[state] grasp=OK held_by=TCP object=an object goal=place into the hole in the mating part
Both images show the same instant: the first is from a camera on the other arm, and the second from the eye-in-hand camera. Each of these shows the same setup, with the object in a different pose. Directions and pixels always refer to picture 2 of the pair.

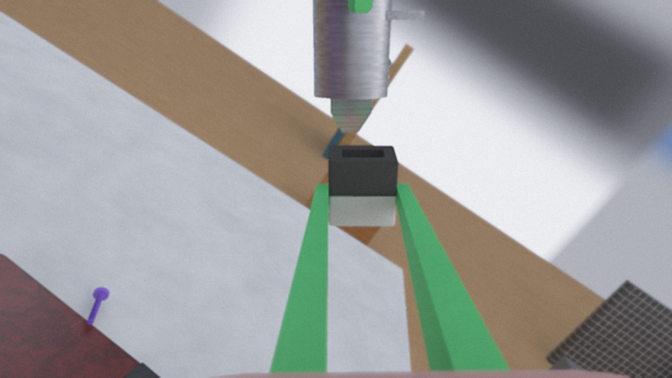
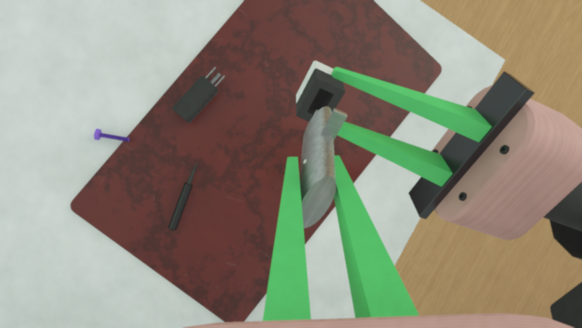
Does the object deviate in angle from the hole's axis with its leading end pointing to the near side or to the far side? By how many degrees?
far side, 2°

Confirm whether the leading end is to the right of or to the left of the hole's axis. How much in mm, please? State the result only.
left, 2.2 mm

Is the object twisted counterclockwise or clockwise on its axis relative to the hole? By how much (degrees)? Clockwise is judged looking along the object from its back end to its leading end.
counterclockwise, 2°
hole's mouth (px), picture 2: (320, 103)

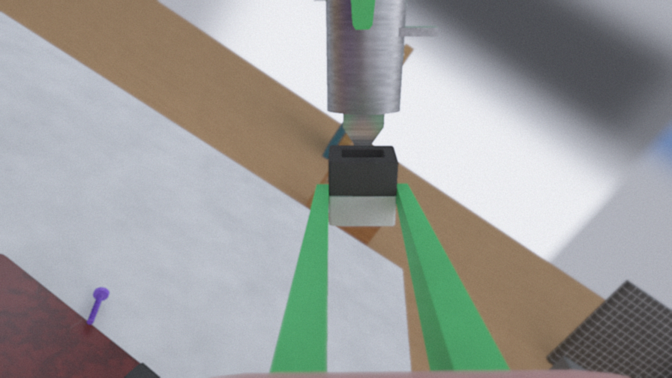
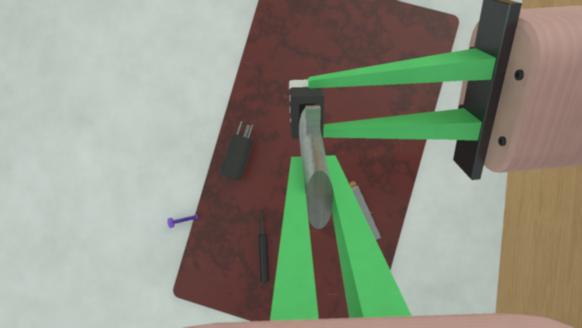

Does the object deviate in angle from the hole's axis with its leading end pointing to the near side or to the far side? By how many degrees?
0°

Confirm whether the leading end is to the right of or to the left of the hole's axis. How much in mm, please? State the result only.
0.0 mm

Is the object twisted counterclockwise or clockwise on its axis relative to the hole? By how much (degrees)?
0°
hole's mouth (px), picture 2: (307, 117)
